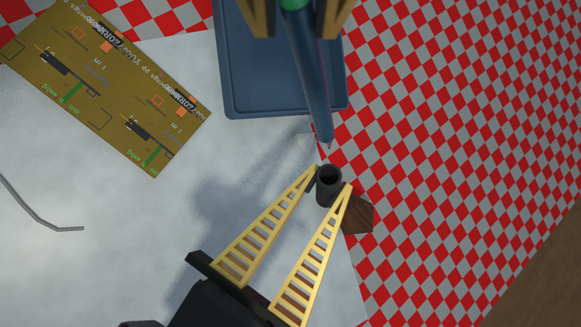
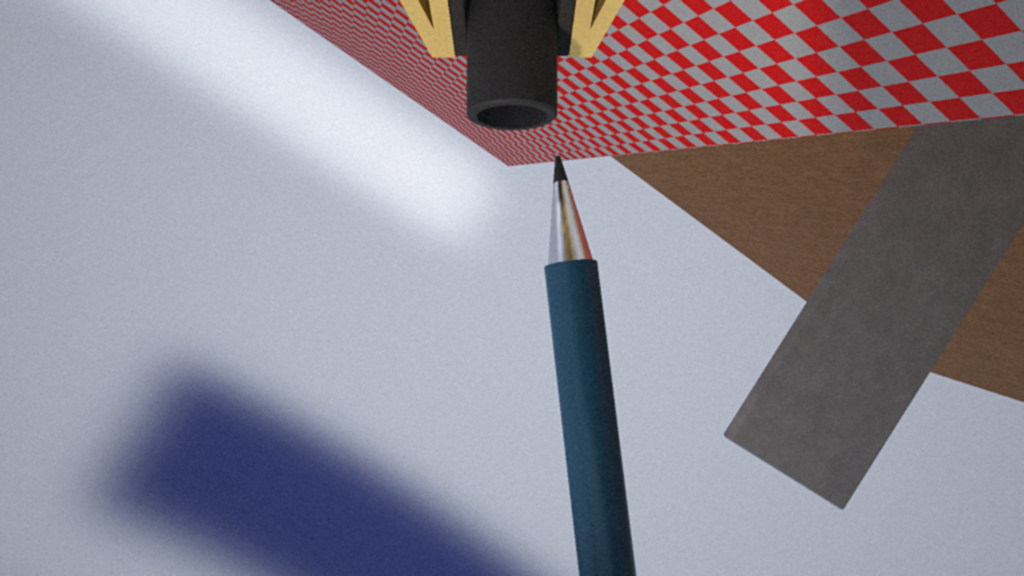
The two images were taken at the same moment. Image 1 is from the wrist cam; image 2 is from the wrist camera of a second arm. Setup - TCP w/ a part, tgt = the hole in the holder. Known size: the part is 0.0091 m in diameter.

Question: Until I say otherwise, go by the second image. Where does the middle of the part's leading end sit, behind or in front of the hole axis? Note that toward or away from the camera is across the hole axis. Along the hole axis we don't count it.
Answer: behind
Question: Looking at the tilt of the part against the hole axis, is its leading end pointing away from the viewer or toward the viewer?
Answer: away
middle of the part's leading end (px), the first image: [329, 148]
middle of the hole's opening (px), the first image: [329, 175]
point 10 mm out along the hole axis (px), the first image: [329, 169]
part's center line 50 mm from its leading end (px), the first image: [319, 105]
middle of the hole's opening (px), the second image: [511, 117]
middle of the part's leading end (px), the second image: [557, 156]
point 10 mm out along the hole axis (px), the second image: [511, 181]
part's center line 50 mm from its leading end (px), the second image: [592, 451]
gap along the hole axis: 3 mm
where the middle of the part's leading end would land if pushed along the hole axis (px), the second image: [557, 140]
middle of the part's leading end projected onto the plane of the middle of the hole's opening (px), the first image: [329, 150]
